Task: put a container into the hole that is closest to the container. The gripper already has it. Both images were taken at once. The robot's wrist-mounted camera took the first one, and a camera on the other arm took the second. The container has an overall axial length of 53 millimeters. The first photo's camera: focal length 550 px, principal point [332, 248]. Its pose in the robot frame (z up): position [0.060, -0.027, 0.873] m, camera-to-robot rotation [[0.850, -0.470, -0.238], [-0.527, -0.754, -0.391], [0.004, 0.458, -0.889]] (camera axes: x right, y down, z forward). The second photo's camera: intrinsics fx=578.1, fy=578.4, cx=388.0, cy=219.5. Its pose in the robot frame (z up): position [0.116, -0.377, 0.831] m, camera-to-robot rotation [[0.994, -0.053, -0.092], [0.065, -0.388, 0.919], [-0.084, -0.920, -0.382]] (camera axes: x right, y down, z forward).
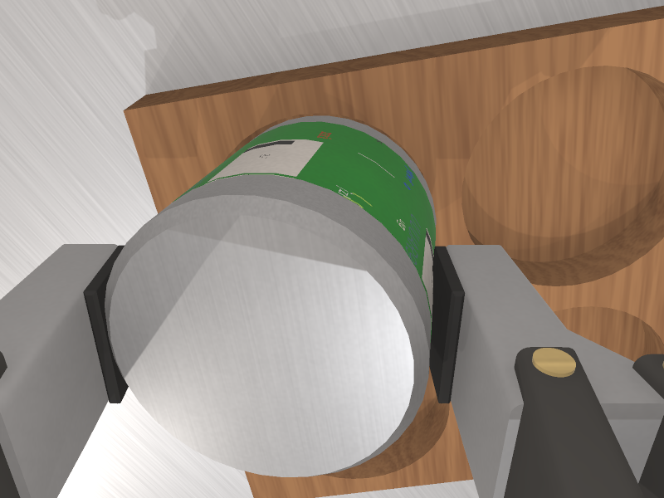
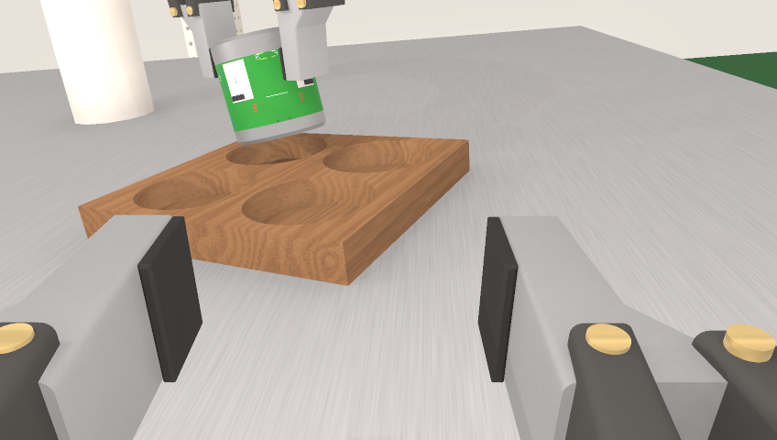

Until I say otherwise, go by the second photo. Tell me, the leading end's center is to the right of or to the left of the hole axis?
right

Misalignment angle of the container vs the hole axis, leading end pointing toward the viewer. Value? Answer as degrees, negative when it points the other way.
9

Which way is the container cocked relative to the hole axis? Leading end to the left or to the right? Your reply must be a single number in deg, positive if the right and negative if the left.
6

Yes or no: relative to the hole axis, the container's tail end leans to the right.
no

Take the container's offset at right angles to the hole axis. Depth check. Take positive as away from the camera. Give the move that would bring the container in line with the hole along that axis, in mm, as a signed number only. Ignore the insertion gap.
-1.7

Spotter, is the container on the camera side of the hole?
No

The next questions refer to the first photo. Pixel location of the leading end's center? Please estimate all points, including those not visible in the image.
[326, 222]

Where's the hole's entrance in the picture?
[320, 225]

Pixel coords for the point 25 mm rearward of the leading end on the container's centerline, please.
[301, 272]

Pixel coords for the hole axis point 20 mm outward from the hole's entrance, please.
[318, 265]

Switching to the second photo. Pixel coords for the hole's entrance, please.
[277, 149]

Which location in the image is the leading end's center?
[283, 134]

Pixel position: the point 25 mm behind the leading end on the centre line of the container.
[270, 88]

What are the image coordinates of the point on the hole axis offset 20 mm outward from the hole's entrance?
[271, 113]

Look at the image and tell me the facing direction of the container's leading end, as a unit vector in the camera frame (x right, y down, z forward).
[0.22, 0.94, 0.25]

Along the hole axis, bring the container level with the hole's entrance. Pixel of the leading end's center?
[285, 147]

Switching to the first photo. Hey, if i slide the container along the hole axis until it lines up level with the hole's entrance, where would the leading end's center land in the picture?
[327, 209]

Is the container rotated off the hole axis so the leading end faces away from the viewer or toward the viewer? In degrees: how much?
1 degree away

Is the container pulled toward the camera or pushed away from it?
pulled
